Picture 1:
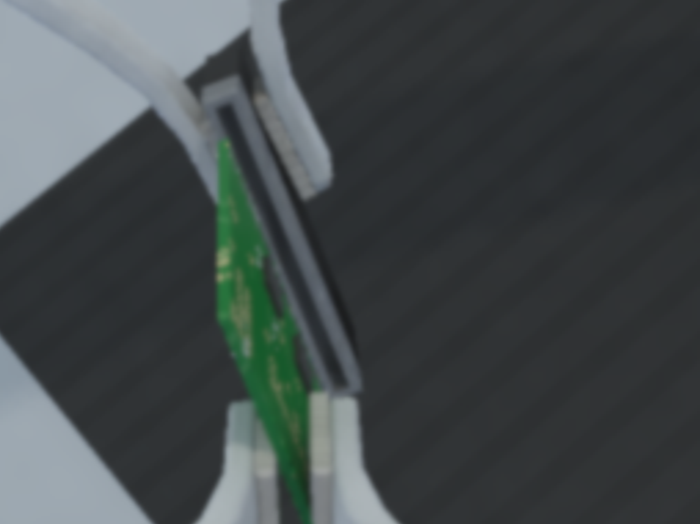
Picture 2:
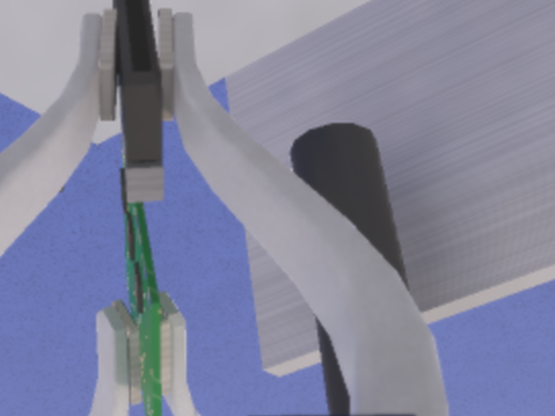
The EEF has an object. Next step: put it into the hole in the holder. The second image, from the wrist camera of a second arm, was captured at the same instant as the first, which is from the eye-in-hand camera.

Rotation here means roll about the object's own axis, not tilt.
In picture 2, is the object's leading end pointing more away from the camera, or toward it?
toward
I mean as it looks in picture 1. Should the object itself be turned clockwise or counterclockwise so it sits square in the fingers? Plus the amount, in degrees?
15.1° clockwise
